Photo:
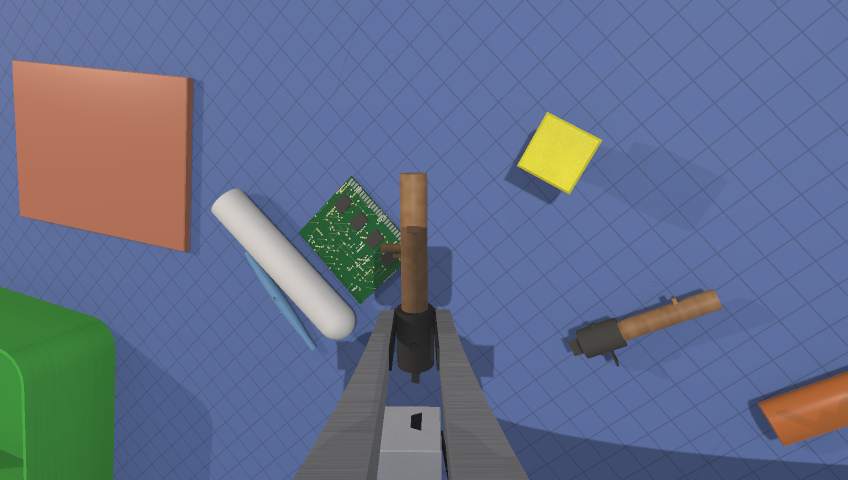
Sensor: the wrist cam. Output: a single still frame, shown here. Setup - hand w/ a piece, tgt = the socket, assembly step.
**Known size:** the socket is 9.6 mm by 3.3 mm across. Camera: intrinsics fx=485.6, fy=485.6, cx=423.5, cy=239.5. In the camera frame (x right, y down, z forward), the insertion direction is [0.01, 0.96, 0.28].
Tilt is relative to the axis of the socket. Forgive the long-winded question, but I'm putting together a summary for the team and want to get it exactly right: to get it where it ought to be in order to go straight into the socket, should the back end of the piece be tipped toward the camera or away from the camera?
Toward
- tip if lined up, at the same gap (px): [415, 378]
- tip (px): [415, 378]
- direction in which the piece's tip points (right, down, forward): [0.01, 0.98, 0.19]
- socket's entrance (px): [416, 421]
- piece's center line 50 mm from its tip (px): [414, 238]
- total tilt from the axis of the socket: 5 deg
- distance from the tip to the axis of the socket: 0.2 mm
